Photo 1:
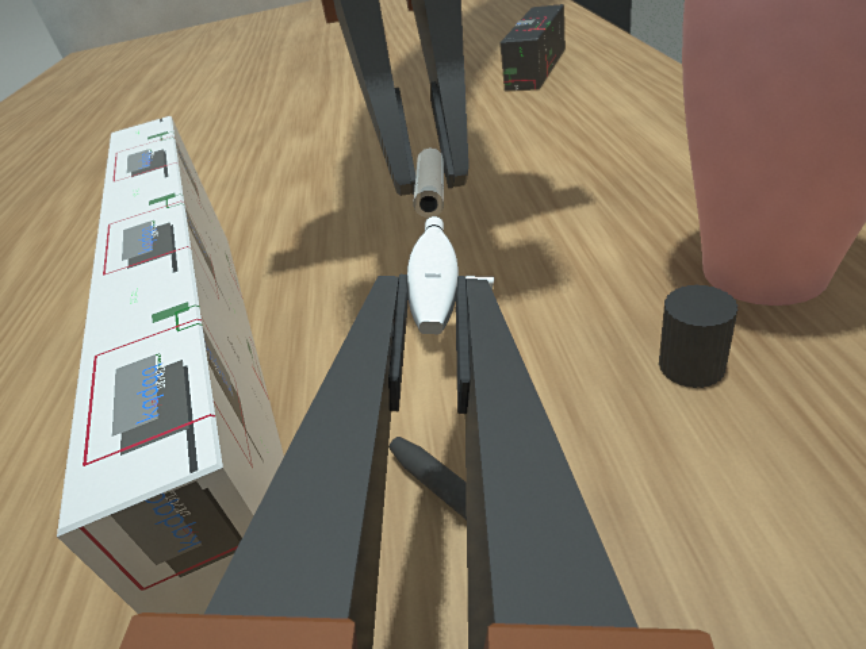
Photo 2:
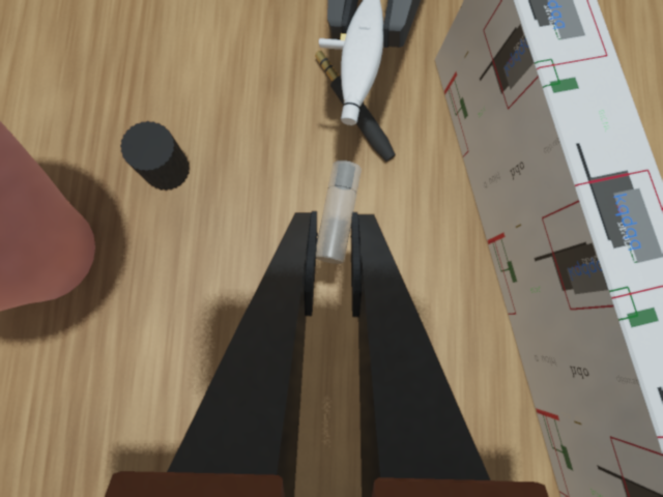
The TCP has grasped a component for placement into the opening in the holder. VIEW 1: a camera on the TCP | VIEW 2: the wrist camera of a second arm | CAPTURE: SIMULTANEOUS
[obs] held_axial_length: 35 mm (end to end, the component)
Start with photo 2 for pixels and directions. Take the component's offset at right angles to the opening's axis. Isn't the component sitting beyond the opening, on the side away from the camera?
No

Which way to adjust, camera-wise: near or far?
Far.

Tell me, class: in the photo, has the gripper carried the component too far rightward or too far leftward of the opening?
It has carried it too far leftward.
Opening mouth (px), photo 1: [428, 204]
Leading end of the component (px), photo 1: [434, 224]
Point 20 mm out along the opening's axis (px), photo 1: [426, 250]
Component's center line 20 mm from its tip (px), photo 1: [432, 277]
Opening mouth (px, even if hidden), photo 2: [346, 167]
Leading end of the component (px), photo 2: [348, 121]
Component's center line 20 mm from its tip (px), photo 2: [362, 51]
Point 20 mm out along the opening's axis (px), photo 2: [360, 95]
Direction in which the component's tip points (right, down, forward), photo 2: [-0.19, 0.96, -0.20]
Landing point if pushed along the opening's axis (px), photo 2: [340, 164]
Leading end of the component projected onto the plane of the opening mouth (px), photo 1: [435, 199]
